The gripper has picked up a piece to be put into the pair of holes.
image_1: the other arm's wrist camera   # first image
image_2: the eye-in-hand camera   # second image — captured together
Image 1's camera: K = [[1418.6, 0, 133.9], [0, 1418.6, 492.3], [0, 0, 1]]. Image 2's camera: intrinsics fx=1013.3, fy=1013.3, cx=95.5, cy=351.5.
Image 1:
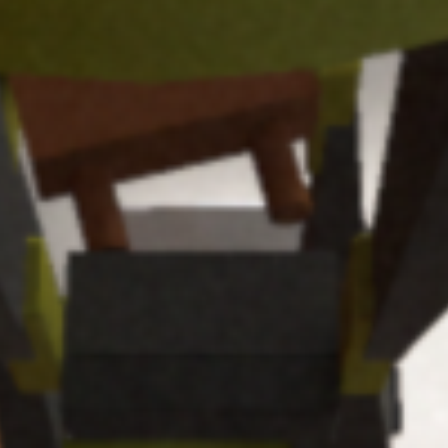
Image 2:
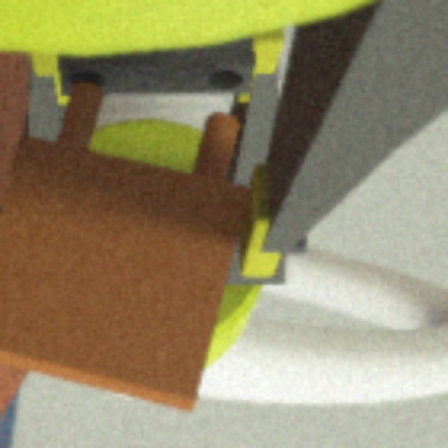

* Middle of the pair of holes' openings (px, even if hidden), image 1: [200, 269]
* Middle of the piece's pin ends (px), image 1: [201, 238]
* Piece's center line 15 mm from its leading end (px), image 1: [176, 147]
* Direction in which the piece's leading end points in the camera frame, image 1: [0.23, 0.93, -0.28]
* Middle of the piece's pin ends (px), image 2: [155, 103]
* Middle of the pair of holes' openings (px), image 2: [155, 80]
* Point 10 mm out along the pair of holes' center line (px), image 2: [156, 127]
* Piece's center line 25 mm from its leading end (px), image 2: [122, 224]
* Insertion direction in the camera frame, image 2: [0.01, -0.96, 0.27]
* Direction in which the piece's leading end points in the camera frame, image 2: [0.26, -0.95, 0.19]
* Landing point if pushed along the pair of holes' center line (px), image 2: [155, 81]
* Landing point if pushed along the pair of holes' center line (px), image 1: [201, 268]
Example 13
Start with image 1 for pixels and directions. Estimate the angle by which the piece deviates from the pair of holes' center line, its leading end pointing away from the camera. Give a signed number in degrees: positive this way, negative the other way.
+4
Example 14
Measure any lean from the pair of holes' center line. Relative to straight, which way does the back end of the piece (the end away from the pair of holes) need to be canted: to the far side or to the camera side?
Far side
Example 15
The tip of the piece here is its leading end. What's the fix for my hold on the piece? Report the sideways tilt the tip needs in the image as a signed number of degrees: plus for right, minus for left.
-15°
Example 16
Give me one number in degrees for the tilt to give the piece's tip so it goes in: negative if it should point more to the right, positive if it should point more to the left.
+15°
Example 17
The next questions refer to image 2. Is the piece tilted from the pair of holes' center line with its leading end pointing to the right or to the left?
Right
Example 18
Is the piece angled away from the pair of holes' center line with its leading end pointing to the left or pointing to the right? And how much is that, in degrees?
Right, 15°
